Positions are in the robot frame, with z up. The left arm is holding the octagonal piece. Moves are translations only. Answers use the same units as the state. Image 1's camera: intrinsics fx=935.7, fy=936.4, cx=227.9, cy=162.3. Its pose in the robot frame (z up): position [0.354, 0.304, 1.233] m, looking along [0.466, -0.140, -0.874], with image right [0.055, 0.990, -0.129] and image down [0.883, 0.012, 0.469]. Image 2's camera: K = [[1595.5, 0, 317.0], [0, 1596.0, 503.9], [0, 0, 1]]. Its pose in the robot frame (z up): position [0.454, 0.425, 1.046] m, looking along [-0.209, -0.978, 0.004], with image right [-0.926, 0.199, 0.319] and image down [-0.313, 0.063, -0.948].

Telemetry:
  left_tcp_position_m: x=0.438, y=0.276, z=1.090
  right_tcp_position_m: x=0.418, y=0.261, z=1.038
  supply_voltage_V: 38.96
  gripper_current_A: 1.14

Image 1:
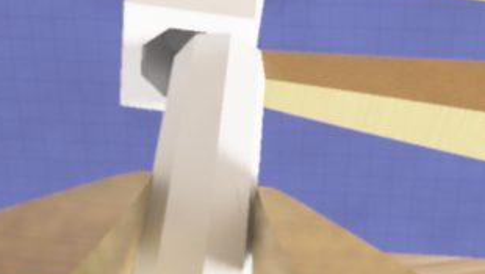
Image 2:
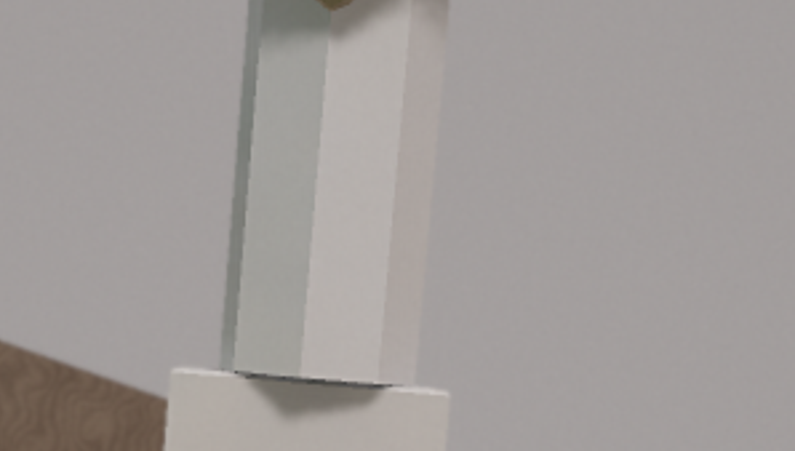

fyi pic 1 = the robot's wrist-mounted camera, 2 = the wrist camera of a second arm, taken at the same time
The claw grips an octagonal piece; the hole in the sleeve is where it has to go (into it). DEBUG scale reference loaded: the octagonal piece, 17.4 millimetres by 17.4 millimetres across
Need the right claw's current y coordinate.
0.261 m
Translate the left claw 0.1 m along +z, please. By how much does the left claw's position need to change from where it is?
x=0.000, y=0.000, z=0.100
